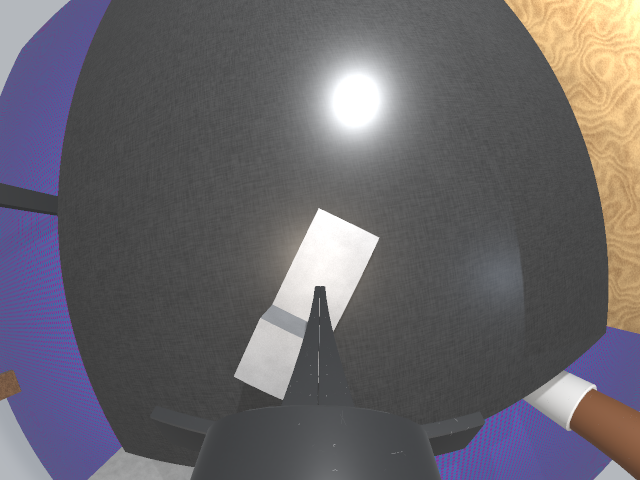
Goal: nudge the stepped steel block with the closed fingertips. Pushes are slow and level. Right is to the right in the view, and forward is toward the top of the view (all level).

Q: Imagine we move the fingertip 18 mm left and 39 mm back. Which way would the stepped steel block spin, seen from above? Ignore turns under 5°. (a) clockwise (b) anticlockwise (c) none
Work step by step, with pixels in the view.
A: The push goes from (320, 288) to (294, 340).
In the view, it goes mostly down.
The center of mass is at (299, 327). Projected to the push's height, it's at (296, 335).
The push's line passes through the center of mass.
Pushing down, through the center of mass, slides it with almost no turn.
Answer: c

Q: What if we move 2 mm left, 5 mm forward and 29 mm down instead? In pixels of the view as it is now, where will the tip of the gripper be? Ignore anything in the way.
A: (317, 276)

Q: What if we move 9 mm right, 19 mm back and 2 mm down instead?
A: (333, 314)

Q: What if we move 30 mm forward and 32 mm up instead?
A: (319, 242)

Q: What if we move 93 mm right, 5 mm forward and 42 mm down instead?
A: (423, 272)

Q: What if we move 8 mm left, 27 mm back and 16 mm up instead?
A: (307, 333)

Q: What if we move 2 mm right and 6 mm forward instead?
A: (323, 278)
